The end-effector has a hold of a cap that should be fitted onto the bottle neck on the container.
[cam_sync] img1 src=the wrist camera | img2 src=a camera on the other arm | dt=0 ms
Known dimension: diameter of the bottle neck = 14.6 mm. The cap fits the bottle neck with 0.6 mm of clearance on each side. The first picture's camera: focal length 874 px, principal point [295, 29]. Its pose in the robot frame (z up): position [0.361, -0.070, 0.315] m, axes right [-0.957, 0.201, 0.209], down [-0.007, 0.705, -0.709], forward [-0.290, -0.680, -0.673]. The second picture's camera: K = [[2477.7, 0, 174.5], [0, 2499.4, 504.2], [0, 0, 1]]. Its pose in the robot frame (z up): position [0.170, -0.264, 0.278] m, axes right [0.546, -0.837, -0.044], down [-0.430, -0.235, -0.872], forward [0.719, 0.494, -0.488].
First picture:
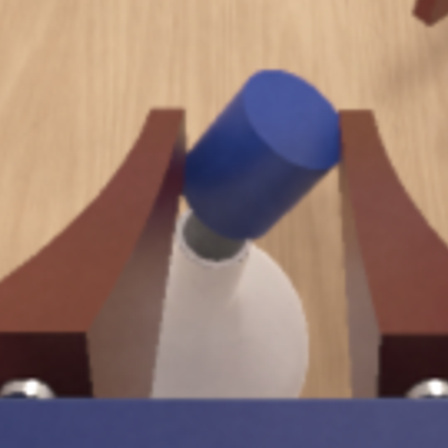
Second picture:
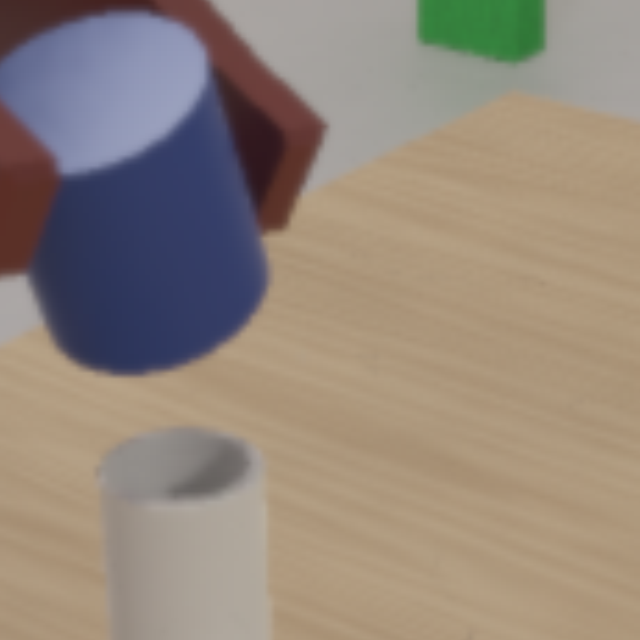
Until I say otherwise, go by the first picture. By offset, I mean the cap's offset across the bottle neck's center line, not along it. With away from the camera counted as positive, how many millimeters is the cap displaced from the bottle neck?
-1.7 mm

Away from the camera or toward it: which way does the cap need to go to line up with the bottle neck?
away

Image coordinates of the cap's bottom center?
[228, 191]

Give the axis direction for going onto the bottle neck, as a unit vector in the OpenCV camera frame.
[-0.21, 0.71, 0.67]

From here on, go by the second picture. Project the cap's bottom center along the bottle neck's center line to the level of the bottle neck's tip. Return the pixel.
[166, 459]

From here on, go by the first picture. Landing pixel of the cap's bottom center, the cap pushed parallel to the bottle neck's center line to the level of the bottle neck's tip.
[215, 240]

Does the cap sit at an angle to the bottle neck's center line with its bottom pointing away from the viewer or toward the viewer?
Toward

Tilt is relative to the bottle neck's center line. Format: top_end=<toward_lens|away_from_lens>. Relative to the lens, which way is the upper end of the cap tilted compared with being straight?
top_end=away_from_lens

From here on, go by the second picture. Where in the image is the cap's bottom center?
[158, 295]

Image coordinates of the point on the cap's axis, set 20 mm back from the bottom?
[92, 110]

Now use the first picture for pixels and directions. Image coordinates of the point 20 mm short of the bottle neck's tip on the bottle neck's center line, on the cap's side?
[232, 168]

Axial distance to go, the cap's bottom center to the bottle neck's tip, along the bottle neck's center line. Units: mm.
15.6 mm

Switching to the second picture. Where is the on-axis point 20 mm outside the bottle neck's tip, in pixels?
[170, 252]

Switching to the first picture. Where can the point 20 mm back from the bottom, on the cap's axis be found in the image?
[290, 124]

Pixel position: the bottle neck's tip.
[214, 232]

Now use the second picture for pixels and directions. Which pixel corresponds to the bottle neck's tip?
[180, 464]

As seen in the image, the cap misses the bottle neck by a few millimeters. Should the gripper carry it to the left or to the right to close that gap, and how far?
To the right, 1.3 mm

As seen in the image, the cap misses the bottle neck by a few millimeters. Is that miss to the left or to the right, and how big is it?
To the left, 1.3 mm
